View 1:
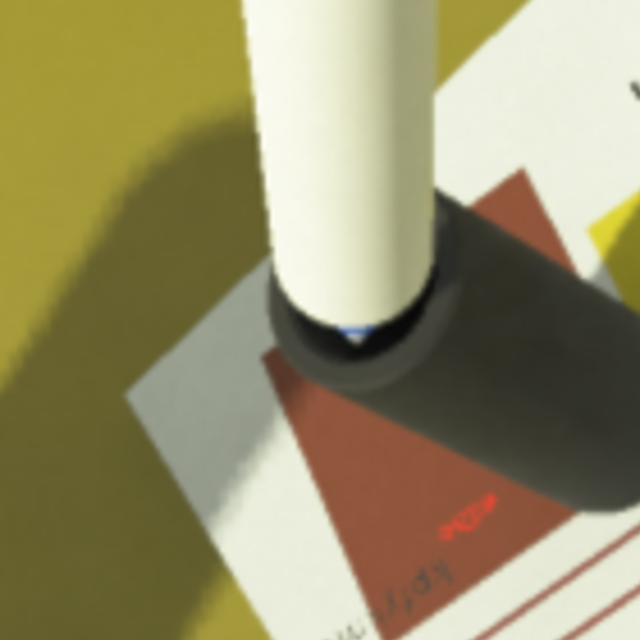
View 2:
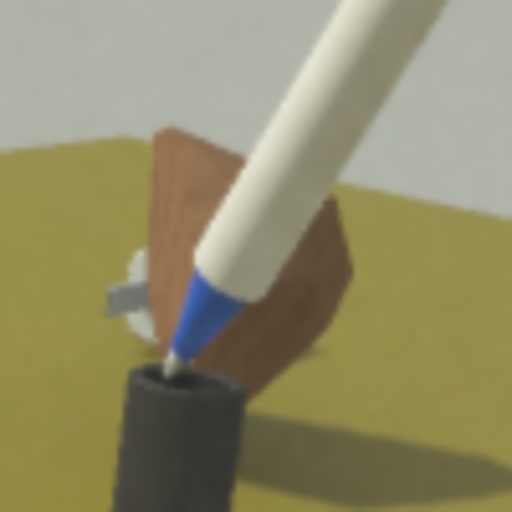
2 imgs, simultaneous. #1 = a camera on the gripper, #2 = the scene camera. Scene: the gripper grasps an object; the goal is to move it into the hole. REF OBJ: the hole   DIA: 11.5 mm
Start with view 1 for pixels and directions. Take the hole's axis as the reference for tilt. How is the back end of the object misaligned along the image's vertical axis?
Tilted up
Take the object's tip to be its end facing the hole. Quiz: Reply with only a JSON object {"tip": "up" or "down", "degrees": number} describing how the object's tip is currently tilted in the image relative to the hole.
{"tip": "down", "degrees": 15}
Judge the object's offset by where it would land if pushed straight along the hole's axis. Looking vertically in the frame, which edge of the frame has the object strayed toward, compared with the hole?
The bottom edge
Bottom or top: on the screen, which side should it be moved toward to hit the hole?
top
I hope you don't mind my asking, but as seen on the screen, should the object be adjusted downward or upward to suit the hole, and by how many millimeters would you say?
Upward, 3.5 mm
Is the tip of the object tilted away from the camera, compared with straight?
Yes
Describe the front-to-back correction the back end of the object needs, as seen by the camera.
Leaning away from the camera
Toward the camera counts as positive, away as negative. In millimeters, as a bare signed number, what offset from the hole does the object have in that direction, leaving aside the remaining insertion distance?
2.2
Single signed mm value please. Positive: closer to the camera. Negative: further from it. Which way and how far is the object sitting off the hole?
2.2
